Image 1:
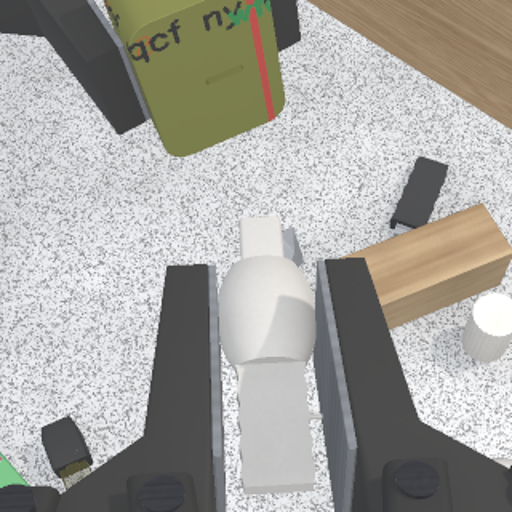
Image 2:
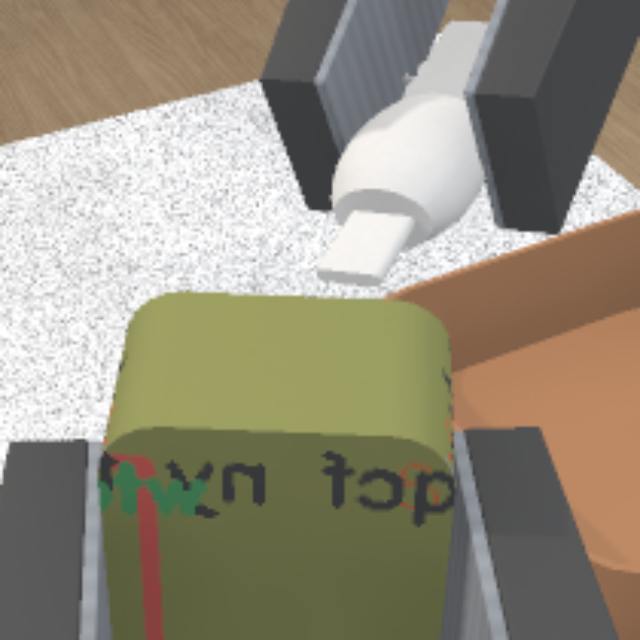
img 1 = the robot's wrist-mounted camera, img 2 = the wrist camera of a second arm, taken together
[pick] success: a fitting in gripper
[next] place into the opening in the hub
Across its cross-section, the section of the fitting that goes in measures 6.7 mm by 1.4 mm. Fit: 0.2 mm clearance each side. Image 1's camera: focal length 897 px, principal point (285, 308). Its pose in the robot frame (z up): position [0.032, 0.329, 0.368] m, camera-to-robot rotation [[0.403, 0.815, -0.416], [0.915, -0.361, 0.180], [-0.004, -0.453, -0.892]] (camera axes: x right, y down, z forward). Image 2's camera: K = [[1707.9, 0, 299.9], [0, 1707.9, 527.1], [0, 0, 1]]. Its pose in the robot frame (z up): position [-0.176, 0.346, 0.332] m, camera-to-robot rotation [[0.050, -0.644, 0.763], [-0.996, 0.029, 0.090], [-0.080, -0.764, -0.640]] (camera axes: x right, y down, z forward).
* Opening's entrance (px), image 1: (224, 75)
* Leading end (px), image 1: (259, 219)
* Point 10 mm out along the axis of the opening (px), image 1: (246, 116)
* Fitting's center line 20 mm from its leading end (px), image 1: (267, 327)
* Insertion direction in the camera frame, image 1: [-0.40, -0.80, 0.44]
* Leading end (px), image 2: (347, 278)
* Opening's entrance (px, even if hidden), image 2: (261, 477)
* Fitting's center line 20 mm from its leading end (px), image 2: (418, 159)
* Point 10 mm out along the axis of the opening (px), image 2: (269, 401)
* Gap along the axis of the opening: 29.5 mm
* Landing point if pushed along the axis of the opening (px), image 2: (337, 483)
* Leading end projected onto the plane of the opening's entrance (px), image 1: (192, 89)
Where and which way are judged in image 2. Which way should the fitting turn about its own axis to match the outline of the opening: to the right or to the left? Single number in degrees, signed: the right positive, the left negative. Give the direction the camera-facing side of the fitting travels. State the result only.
+9.0
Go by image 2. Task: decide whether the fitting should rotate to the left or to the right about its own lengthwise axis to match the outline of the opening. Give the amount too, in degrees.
9.0° right
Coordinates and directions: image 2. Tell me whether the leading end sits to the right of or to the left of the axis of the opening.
Right
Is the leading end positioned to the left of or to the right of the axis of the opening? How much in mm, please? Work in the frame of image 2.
6.1 mm right
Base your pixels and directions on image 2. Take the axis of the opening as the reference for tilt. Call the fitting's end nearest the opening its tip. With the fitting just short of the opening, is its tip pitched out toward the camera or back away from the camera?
Back away from the camera
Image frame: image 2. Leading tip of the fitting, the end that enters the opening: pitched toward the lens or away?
Away
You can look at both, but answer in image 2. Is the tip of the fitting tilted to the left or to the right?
The tip is tilted to the left.
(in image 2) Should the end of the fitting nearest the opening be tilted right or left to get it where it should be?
right
